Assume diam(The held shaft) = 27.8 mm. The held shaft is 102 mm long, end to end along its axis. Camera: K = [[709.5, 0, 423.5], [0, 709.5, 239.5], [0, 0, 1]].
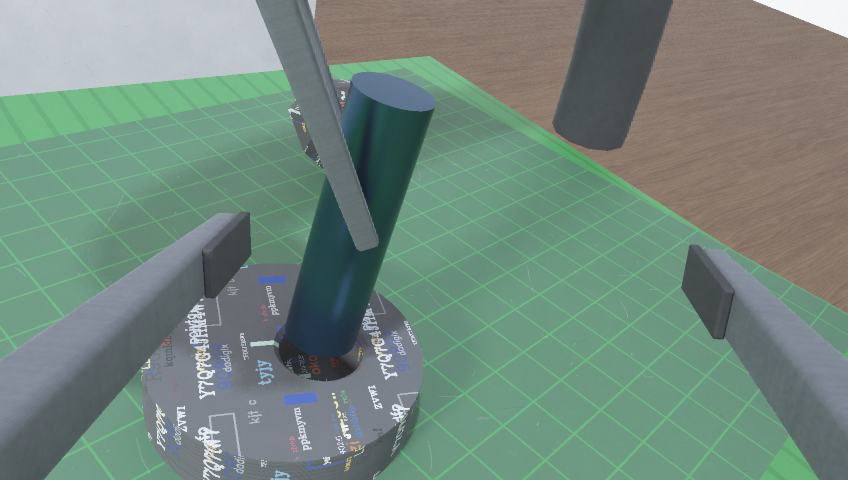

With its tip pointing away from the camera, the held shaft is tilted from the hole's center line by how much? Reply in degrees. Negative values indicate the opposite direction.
-3
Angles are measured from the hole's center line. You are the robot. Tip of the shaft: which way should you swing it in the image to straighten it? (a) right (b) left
a
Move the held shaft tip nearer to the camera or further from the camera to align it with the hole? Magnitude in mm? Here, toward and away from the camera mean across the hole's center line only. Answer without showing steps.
1 mm further
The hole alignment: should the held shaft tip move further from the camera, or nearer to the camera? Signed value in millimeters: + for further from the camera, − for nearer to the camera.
1
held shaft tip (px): (320, 332)
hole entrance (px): (321, 346)
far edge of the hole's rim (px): (326, 318)
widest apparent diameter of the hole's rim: 85 px
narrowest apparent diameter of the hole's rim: 59 px
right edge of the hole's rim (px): (363, 351)
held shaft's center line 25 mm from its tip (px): (336, 282)
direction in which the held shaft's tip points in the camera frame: [-0.30, 0.81, 0.50]
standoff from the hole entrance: 8 mm
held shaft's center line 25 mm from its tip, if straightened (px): (328, 282)
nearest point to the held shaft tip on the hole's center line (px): (324, 331)
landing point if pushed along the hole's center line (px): (318, 347)
